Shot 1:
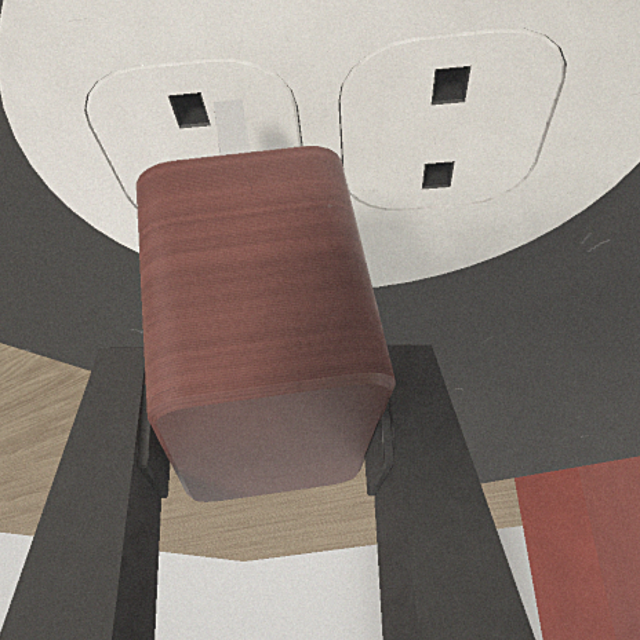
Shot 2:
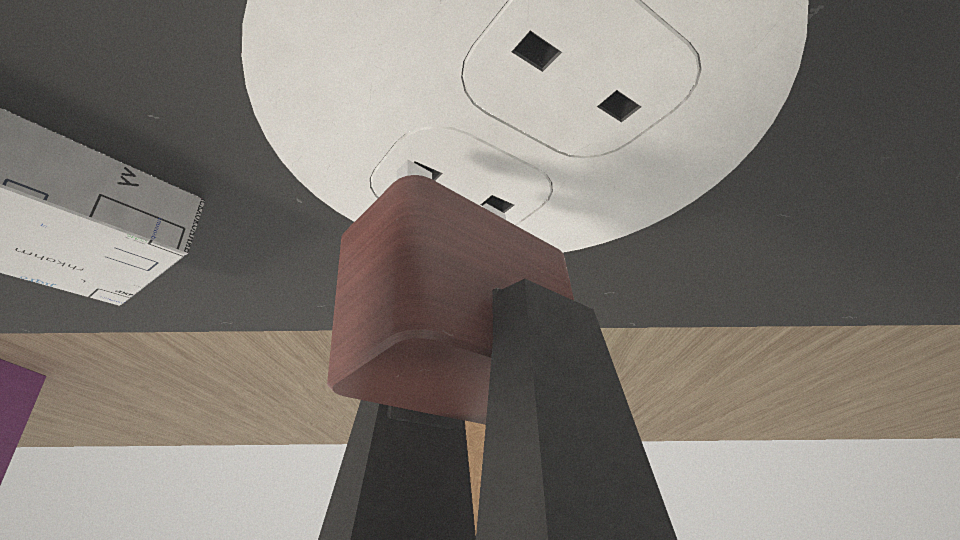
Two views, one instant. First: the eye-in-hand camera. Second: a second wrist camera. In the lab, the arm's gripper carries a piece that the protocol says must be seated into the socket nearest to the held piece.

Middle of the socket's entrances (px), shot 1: [204, 155]
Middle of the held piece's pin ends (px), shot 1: [233, 163]
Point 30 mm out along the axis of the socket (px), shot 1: [196, 311]
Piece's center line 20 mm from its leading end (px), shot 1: [248, 271]
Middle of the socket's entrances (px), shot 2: [462, 189]
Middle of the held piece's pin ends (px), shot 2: [454, 192]
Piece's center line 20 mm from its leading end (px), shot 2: [459, 264]
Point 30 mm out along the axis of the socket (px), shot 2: [461, 299]
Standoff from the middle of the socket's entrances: 7 mm
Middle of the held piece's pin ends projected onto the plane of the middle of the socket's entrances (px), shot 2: [454, 166]
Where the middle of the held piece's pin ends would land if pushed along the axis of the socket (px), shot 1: [234, 127]

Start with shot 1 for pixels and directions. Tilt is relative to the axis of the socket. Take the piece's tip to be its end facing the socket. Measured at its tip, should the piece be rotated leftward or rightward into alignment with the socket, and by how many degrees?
Rightward, 7°

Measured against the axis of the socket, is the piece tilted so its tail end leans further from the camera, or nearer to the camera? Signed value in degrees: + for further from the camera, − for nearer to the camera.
-2

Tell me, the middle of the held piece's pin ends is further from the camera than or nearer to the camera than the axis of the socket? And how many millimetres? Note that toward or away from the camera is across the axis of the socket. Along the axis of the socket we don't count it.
7 mm nearer

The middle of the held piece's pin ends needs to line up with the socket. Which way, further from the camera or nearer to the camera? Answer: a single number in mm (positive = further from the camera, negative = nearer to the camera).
7

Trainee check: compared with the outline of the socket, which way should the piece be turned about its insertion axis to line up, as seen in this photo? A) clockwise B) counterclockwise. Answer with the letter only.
B

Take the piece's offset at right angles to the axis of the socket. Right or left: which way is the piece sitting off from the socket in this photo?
right

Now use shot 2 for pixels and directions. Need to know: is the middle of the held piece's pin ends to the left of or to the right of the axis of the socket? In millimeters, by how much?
2 mm left

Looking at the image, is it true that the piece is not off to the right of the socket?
Yes
